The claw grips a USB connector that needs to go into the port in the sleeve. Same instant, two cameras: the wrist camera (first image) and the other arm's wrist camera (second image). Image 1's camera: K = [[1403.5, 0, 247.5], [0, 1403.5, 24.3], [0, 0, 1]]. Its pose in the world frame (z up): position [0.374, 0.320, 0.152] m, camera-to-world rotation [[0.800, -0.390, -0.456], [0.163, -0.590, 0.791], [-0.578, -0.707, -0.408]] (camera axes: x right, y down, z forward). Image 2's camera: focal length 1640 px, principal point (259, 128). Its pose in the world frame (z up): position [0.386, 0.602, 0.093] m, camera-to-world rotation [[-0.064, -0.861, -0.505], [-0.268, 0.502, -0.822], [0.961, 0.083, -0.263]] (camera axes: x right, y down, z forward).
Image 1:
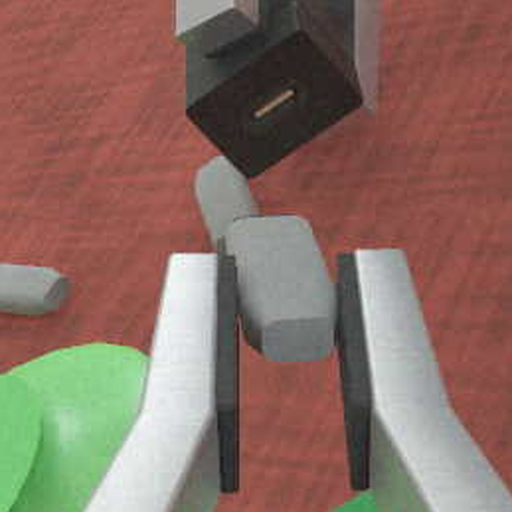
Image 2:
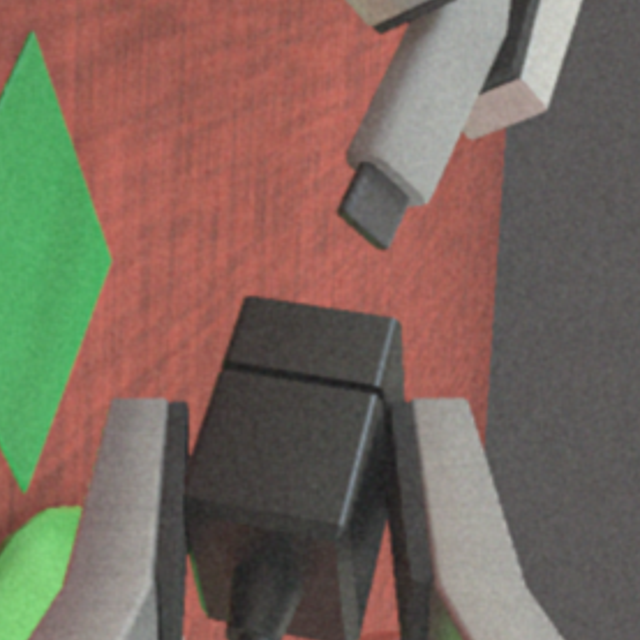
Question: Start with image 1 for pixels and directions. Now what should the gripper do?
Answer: Tilt the USB connector's rear end 4 degrees to the left and 16 degrees further from the camera, pivoting on its tip. Twist it 37 degrees anticlockwise, as seen from its rear end. Shift the USB connector 3.2 mm to the right and 4.0 mm nearer to the camera. Then push it straight in.
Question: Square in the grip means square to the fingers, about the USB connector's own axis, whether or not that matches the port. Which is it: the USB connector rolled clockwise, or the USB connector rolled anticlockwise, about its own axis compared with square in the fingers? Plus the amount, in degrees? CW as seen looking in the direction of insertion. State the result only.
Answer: 1 degree anticlockwise
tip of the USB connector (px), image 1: (263, 223)
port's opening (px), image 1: (274, 106)
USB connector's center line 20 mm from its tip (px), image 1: (279, 277)
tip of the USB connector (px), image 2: (361, 231)
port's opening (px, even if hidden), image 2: (327, 372)
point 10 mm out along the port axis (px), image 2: (348, 295)
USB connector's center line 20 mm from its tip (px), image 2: (427, 91)
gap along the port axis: 23.0 mm
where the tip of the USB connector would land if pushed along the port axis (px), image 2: (314, 397)
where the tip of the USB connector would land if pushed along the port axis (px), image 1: (254, 132)
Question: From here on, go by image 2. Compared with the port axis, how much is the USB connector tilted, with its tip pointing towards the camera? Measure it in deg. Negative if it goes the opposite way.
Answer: -15
